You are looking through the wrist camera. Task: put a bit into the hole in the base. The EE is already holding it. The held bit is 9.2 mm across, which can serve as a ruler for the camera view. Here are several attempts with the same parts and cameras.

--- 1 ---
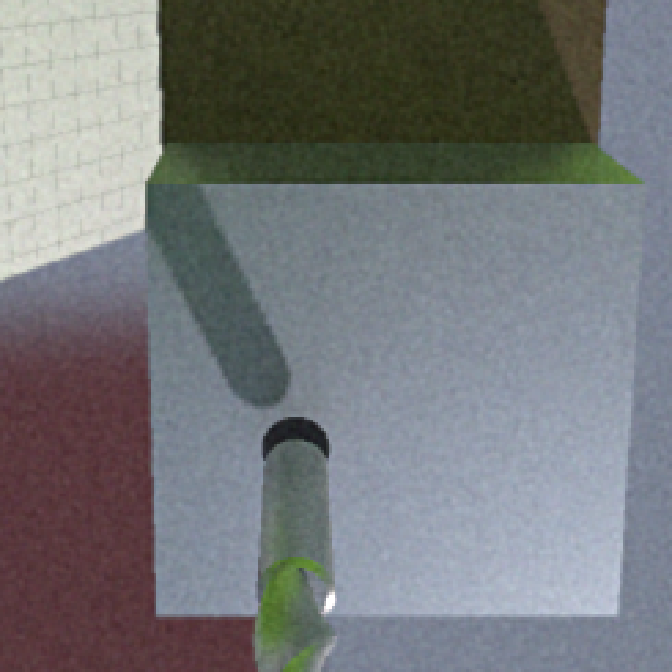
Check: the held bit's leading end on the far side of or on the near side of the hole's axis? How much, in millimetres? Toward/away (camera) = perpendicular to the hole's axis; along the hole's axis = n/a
0.0 mm
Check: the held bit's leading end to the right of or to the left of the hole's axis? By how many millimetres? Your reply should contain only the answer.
0.0 mm
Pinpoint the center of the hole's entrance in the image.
[295, 448]
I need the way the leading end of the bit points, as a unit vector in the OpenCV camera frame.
[0.00, -0.25, 0.97]

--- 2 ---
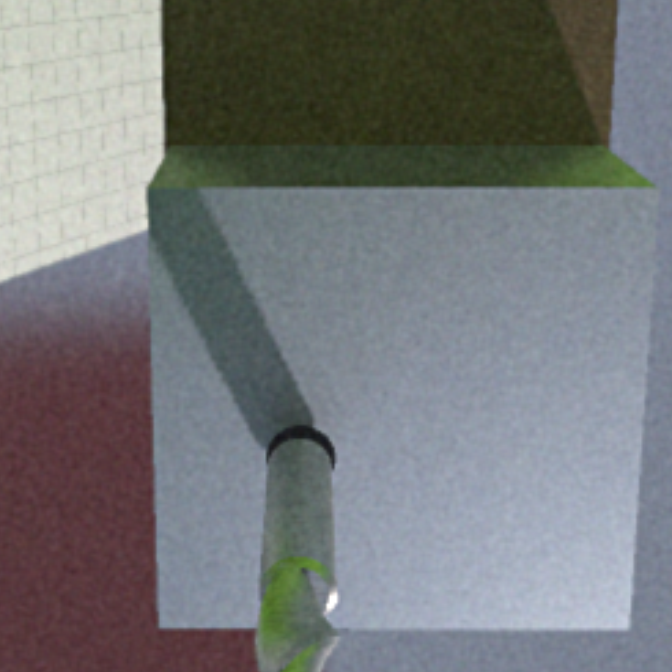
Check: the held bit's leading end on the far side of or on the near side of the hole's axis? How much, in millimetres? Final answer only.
Far side, 0.1 mm
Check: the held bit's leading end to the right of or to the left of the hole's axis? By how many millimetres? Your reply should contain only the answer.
Left, 0.2 mm
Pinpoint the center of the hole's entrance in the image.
[300, 458]
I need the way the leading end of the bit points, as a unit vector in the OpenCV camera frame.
[0.01, -0.25, 0.97]

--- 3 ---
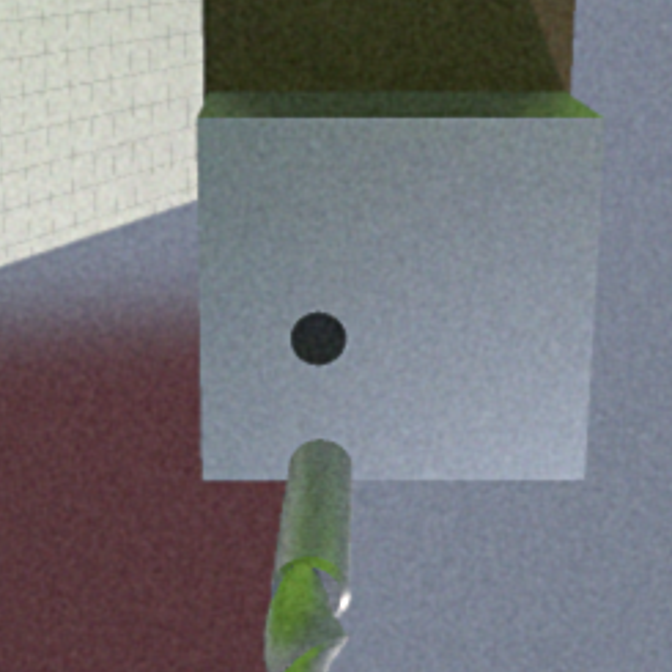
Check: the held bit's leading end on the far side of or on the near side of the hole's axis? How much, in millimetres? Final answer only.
Far side, 2.4 mm
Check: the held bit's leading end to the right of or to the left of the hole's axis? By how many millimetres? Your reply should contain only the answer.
Left, 0.6 mm
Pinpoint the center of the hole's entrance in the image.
[318, 338]
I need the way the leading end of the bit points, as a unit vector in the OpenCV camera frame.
[0.05, -0.25, 0.97]

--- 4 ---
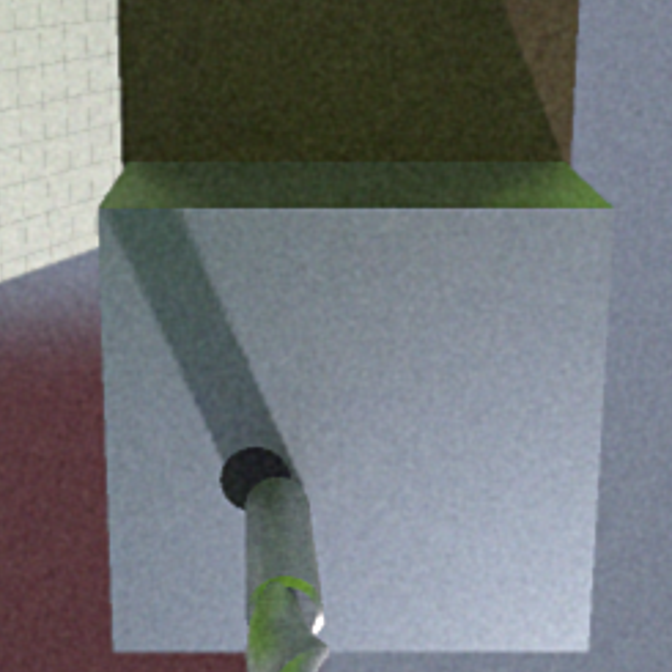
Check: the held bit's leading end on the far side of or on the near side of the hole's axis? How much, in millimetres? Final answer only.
Far side, 3.6 mm
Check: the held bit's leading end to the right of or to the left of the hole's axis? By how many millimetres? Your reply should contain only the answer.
Right, 3.4 mm
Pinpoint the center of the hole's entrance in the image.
[255, 479]
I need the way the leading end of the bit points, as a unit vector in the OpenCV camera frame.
[-0.04, -0.16, 0.99]
